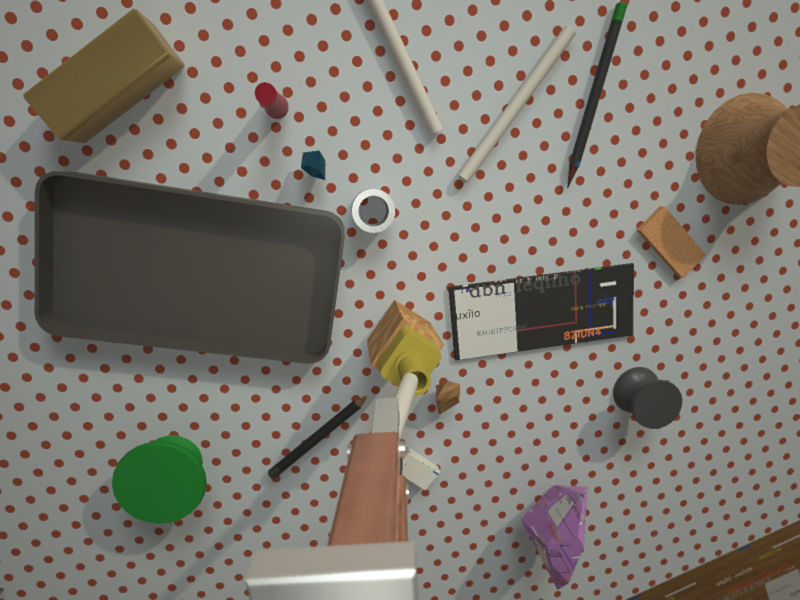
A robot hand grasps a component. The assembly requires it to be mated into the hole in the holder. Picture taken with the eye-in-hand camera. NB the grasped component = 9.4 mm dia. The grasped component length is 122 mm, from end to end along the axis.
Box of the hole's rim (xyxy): [406, 372, 426, 391]
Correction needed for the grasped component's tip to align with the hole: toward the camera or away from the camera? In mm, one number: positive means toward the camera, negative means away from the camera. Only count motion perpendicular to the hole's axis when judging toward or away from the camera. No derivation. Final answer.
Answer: -3
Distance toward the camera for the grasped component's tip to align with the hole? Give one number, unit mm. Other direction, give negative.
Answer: -3
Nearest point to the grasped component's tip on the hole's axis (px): (417, 383)
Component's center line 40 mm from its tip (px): (401, 403)
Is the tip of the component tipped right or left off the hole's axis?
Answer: Right
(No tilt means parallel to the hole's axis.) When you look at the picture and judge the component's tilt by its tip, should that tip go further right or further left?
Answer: The tip should go further left.
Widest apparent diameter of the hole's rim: 21 px
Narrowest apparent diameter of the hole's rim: 19 px
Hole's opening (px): (416, 381)
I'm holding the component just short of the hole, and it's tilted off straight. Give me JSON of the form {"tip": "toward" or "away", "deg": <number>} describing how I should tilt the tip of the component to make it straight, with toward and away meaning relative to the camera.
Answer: {"tip": "toward", "deg": 10.1}
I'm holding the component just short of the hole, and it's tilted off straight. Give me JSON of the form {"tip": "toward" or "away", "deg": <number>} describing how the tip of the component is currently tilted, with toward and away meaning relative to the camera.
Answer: {"tip": "away", "deg": 10.1}
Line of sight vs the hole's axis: 23.5°
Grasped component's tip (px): (409, 381)
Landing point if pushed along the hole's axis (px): (409, 379)
